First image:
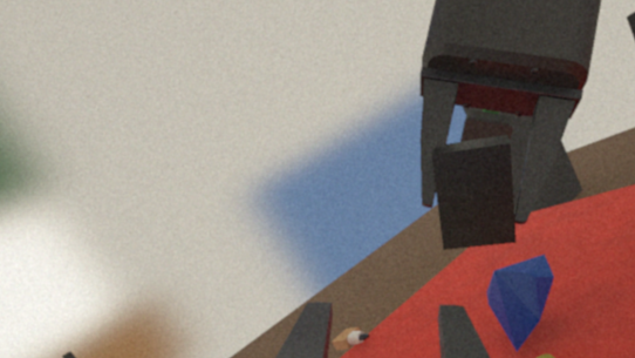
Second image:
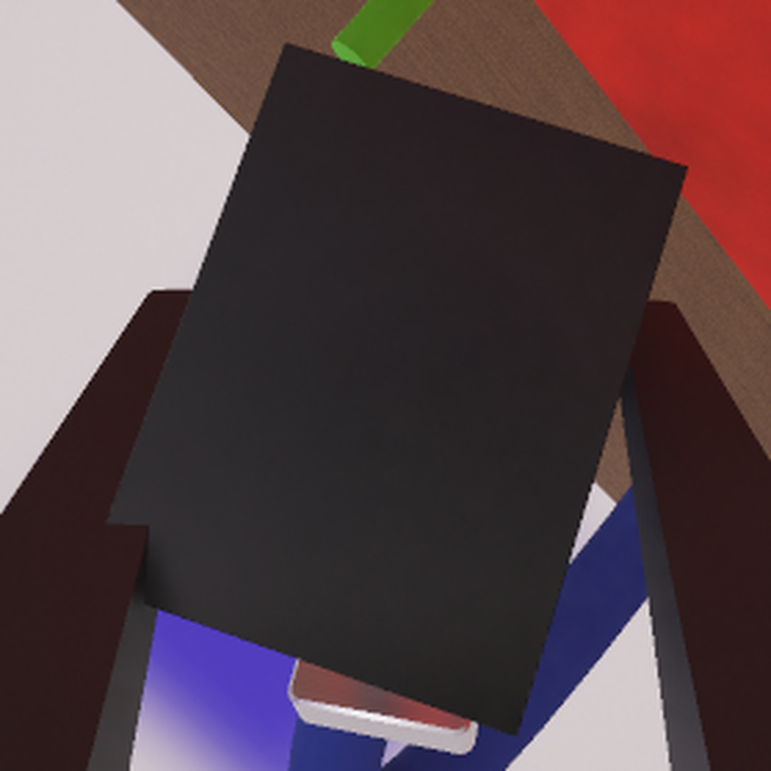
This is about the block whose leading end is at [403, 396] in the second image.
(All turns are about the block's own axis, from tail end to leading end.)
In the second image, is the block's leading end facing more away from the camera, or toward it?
Away
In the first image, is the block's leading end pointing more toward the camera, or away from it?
Toward
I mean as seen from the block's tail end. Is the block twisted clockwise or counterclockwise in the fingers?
Clockwise
